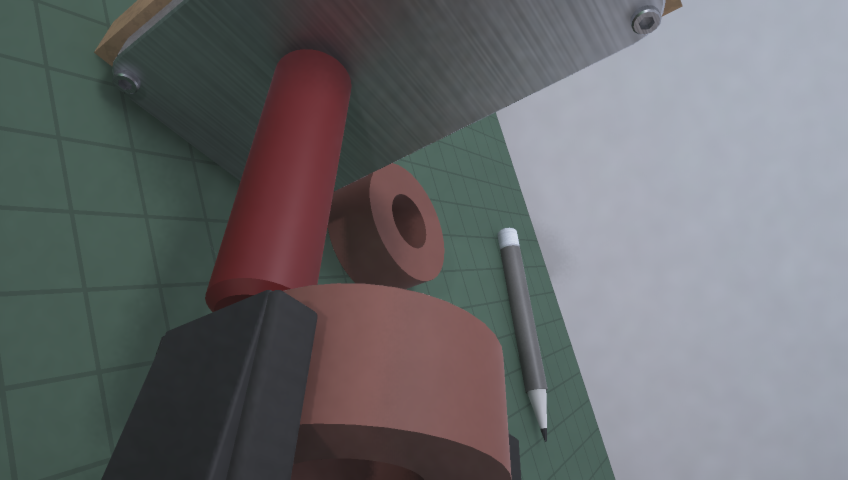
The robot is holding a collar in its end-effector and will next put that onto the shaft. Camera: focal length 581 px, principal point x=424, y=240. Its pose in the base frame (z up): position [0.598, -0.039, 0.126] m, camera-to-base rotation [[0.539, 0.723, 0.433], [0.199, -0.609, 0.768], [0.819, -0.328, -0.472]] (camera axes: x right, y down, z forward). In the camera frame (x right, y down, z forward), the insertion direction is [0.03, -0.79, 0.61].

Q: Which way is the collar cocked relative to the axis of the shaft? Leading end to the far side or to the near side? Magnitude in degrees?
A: 1° to the far side

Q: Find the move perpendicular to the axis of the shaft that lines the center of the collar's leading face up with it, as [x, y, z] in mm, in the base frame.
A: [-12.4, -3.8, -14.9]

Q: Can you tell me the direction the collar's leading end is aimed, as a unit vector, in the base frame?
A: [-0.29, 0.96, -0.01]

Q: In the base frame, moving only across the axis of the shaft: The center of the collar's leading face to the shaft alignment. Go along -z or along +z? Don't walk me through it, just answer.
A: -z

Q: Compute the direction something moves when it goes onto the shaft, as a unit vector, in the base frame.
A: [-0.29, 0.96, 0.00]

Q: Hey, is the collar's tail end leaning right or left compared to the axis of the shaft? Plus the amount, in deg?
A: 0°

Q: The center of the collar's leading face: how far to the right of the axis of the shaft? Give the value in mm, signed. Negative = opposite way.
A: 20
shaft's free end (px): x=257, y=316
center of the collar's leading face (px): x=365, y=359
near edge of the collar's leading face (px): x=390, y=285
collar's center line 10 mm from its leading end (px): x=359, y=415
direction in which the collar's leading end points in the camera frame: [0.02, -0.79, 0.62]

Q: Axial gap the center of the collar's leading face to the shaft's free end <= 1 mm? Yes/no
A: no
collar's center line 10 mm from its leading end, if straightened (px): x=359, y=415
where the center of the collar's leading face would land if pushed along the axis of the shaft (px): x=368, y=325
